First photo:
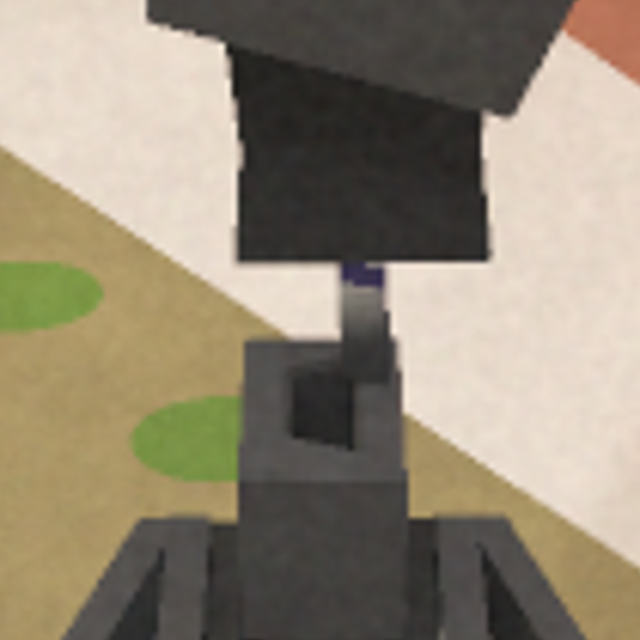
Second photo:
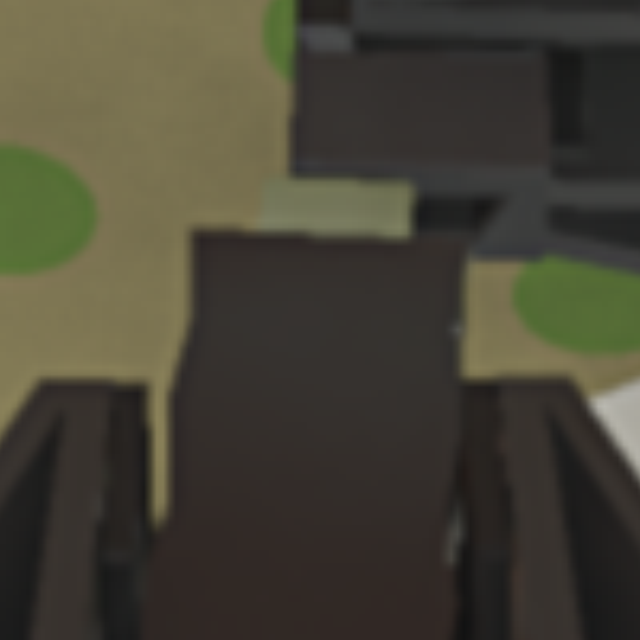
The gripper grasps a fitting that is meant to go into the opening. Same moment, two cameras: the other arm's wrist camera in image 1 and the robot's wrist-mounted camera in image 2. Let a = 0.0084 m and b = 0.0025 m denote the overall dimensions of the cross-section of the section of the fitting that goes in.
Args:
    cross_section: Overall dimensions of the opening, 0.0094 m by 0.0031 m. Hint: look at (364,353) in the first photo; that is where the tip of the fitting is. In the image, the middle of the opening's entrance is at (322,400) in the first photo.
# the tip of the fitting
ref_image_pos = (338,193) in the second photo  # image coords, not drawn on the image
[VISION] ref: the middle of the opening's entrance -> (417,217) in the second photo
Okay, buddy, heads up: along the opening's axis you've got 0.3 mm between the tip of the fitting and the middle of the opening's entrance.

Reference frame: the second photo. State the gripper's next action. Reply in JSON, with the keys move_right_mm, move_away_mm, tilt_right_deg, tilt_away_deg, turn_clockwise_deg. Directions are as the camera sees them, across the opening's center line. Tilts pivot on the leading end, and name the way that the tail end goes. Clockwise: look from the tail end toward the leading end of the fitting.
{"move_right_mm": 4.6, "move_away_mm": 2.2, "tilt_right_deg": 2, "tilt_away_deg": -1, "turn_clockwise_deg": 0}
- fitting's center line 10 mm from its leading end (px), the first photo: (360,175)
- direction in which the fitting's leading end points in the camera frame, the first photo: [0.02, 0.92, 0.40]
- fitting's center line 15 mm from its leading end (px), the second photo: (321,402)
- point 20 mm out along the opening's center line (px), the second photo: (416,497)
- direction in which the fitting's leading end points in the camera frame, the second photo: [0.05, -0.73, 0.68]
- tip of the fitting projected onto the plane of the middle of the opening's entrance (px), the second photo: (338,190)
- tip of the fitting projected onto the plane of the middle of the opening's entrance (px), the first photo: (364,358)
